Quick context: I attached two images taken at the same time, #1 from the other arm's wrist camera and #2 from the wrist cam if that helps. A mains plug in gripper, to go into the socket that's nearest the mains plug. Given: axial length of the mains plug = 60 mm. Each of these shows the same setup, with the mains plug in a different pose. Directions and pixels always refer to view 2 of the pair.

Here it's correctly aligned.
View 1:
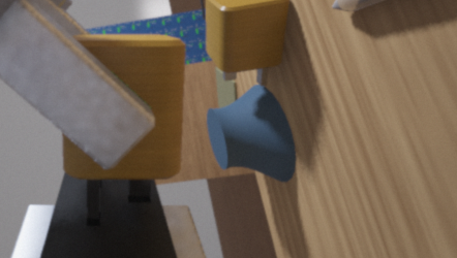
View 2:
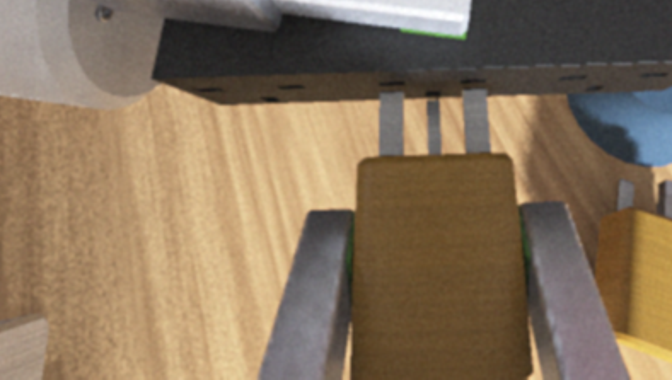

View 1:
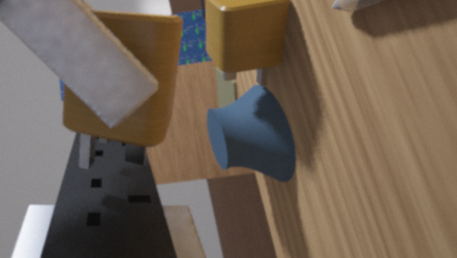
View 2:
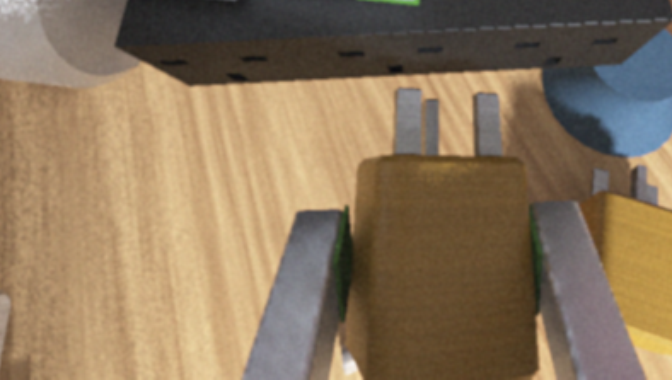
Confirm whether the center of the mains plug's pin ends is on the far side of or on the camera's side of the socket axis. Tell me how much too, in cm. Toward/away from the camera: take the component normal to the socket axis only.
Camera's side, 0.09 cm

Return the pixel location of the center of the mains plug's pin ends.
[436, 96]

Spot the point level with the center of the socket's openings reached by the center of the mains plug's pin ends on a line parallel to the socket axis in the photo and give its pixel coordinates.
[434, 59]

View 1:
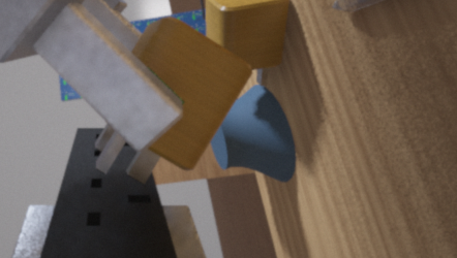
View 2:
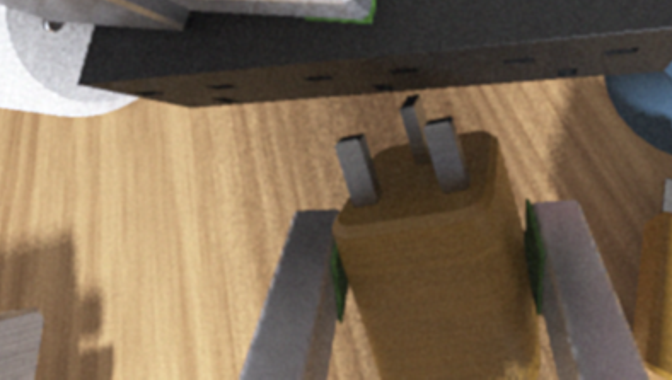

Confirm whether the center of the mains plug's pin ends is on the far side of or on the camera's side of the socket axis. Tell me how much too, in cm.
Camera's side, 0.26 cm

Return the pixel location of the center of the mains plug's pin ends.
[402, 112]

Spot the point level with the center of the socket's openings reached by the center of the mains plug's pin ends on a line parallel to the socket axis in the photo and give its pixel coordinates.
[402, 79]

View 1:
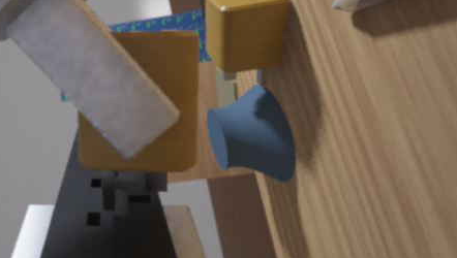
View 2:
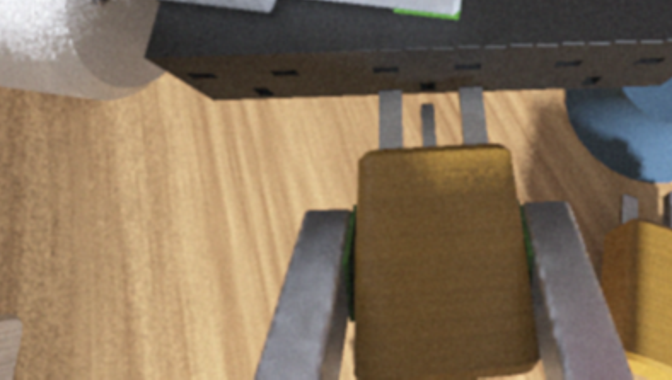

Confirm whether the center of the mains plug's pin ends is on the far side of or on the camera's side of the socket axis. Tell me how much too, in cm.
Far side, 0.63 cm

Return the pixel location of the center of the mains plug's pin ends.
[428, 99]

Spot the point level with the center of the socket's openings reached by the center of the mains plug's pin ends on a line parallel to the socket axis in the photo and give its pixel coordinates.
[427, 85]
